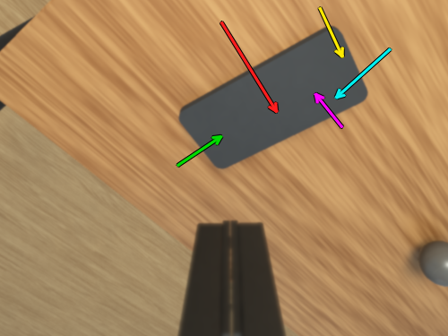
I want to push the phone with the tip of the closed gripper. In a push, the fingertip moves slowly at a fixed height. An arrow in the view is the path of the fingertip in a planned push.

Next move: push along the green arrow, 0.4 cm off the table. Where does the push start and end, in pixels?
From (178, 165) to (220, 136)

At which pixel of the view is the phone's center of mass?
(271, 104)

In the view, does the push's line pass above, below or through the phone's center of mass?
Through it

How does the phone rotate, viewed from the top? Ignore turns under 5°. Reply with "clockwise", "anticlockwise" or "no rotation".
no rotation
